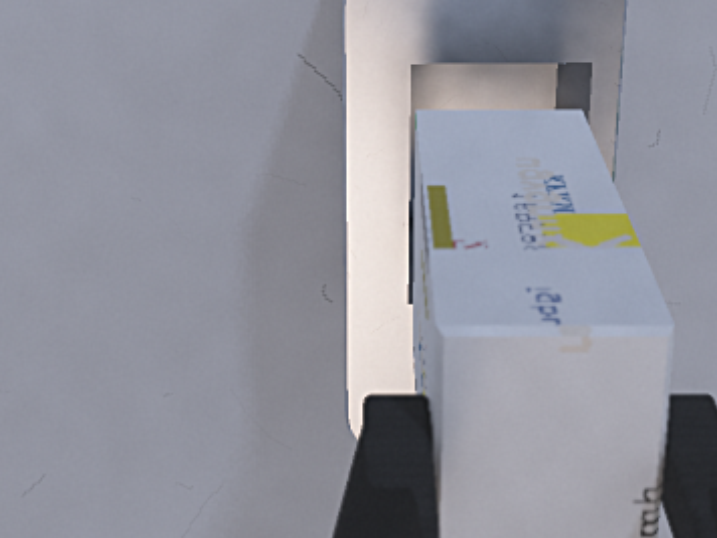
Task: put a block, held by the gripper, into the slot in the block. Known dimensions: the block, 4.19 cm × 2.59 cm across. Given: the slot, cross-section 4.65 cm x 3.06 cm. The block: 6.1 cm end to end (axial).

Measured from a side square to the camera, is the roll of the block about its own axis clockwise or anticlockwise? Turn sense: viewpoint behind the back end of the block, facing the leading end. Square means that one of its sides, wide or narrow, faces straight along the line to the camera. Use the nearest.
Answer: clockwise
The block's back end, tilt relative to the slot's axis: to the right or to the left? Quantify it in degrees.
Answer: left, 0.7 degrees
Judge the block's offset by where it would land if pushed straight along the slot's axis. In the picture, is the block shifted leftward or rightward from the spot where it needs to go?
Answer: It's shifted leftward.
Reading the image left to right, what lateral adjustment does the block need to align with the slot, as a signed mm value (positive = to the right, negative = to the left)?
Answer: +2.1 mm
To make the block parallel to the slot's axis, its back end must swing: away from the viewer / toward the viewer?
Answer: away
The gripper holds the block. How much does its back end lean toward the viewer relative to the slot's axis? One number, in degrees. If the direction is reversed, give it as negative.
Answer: +1.7
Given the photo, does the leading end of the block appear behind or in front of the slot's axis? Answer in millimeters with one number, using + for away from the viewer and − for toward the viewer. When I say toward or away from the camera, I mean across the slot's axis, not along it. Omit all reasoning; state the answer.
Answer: -1.6
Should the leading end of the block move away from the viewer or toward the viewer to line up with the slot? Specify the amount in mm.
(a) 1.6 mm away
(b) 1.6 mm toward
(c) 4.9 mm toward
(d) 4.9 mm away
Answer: a
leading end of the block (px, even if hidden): (494, 228)
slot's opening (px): (497, 187)
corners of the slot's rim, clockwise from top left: (410, 64), (592, 62), (577, 302), (408, 304)
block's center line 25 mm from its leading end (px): (511, 314)
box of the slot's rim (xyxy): [408, 62, 592, 304]
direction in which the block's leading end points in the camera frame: [0.00, -0.28, 0.96]
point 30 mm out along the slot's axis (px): (521, 283)
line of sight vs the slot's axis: 28.9 degrees
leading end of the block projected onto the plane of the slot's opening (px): (483, 182)
